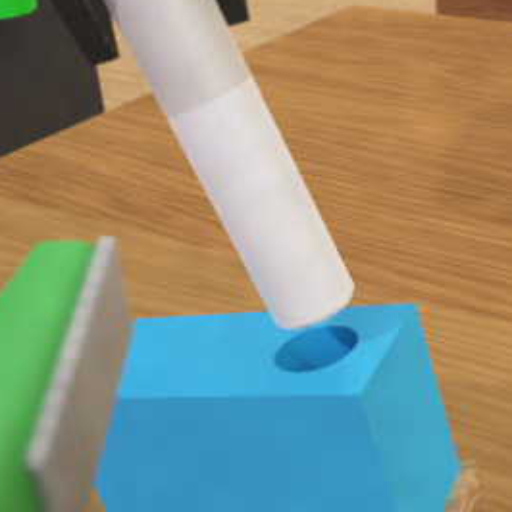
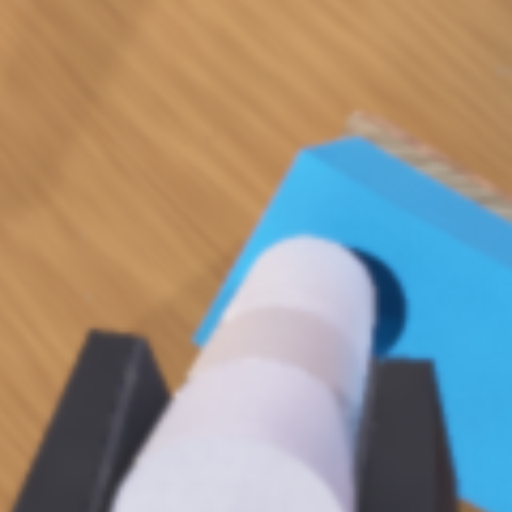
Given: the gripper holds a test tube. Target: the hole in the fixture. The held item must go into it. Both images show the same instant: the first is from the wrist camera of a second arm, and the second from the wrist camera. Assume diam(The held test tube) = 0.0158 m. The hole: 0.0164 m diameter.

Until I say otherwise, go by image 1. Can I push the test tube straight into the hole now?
Not yet. Swing the test tube's rear end 9° right and 3° toward the camera, pivoting on its tip. Shift the test tube 2 mm left and 3 mm away from the camera. Then guide it straight in.
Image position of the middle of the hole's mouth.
[316, 348]
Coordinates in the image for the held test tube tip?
[316, 307]
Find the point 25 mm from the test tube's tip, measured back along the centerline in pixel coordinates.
[255, 188]
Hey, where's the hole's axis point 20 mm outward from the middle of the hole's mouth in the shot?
[285, 254]
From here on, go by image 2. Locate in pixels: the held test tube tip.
[310, 297]
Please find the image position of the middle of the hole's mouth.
[344, 306]
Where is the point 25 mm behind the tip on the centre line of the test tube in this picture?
[295, 342]
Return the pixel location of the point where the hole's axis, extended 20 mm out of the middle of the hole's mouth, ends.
[311, 333]
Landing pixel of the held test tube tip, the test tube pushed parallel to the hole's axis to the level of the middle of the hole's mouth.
[325, 286]
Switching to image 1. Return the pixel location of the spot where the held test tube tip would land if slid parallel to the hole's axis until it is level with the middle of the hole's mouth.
[330, 350]
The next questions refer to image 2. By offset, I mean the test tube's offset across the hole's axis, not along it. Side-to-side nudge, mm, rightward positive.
2 mm
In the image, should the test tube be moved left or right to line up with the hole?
Right
